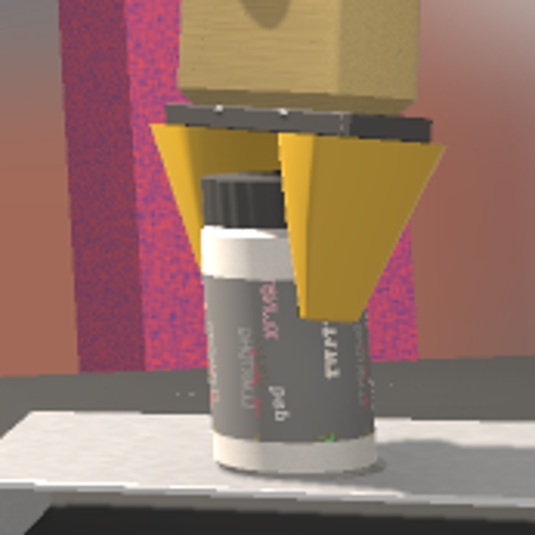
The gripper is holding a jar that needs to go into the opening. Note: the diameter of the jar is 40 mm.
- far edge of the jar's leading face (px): (294, 453)
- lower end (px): (295, 466)
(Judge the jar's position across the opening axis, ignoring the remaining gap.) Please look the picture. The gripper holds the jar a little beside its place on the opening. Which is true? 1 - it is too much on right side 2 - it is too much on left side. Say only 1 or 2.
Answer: 2
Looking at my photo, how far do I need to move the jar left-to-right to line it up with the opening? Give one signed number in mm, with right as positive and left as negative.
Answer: +2.0 mm
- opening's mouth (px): (303, 463)
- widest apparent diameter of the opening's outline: 169 px
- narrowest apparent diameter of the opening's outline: 30 px
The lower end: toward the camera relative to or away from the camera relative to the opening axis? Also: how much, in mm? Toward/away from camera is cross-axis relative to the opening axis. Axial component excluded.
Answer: Can't tell exactly from this view: somewhere between 7.0 mm toward and 11.0 mm away. A closer look or another angle would help.
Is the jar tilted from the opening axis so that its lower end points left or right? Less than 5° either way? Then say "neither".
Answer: neither
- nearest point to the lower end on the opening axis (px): (303, 463)
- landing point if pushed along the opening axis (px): (295, 466)
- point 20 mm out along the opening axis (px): (298, 385)
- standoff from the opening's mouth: 0.2 mm
